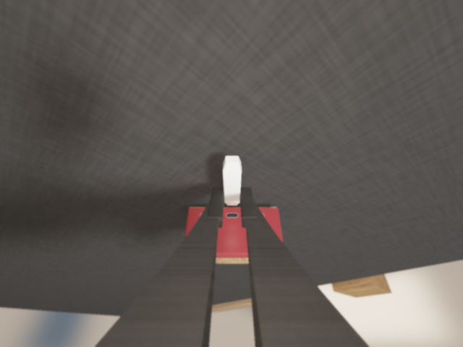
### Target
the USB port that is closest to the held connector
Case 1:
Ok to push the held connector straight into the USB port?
Yes. It's lined up and straight, so slide it straight in.

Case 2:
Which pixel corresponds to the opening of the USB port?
(232,215)

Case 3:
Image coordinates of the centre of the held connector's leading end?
(232,203)

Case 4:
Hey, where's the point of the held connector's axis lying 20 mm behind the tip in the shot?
(232,188)

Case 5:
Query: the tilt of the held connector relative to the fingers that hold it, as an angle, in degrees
60

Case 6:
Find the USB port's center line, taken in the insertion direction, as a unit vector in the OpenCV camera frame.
[0.00, 0.61, 0.79]

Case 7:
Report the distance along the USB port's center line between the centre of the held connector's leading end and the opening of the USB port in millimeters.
17 mm

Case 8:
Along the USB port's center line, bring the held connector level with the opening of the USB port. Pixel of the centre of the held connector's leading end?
(232,215)

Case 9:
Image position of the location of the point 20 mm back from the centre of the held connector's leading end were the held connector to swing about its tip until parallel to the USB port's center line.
(232,188)
